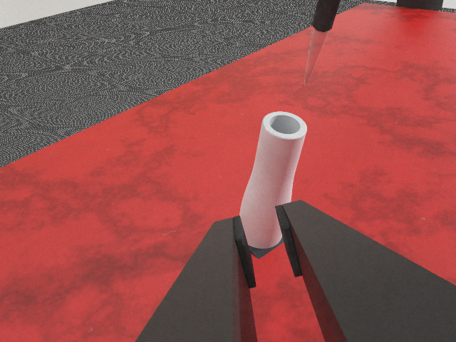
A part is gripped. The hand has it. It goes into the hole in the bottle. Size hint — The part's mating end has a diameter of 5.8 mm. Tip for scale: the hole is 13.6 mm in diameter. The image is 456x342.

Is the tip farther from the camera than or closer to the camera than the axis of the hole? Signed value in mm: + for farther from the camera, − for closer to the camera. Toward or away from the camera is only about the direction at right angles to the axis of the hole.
-11.3
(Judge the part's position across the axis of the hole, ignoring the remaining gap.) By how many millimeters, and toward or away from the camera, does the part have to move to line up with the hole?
11.3 mm away from the camera.
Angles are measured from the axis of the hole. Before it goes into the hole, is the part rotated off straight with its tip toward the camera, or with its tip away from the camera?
It's rotated with its tip away from the camera.
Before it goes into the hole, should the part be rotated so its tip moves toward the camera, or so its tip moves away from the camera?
It should be rotated so its tip moves toward the camera.
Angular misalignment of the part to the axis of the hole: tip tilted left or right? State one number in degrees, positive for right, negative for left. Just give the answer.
-1
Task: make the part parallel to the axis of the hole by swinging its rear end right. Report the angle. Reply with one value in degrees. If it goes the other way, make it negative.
-1
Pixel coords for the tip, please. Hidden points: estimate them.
[305, 85]
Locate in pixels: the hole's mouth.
[284, 124]
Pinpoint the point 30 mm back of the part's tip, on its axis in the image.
[326, 9]
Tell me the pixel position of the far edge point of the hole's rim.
[287, 115]
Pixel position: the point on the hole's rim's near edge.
[282, 133]
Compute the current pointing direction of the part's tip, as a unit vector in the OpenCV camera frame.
[-0.10, 0.68, 0.73]
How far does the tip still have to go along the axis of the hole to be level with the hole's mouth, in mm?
27.2 mm
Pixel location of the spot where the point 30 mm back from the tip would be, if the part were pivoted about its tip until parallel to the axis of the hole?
[325, 6]
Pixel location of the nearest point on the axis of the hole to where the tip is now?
[297, 68]
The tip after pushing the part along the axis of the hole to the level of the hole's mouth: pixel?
[290, 142]
